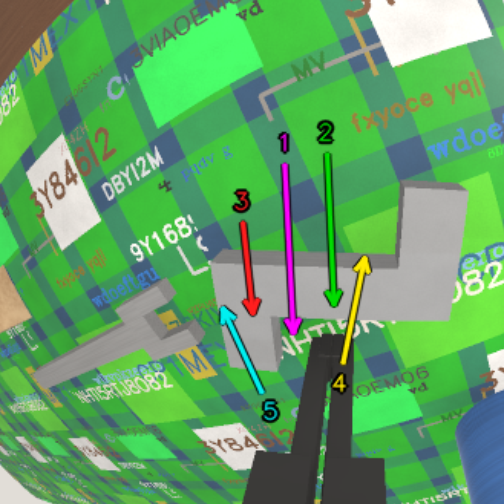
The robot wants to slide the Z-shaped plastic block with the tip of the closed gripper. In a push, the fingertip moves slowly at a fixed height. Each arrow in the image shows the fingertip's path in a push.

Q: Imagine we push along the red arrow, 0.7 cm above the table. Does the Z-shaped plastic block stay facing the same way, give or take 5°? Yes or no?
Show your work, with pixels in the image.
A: The push goes from [242, 223] to [252, 312].
In the image, it goes mostly down.
The center of mass is at [332, 285].
The push's line passes left of the center of mass.
Pushing down, left of the center of mass, turns it counterclockwise.
Answer: No
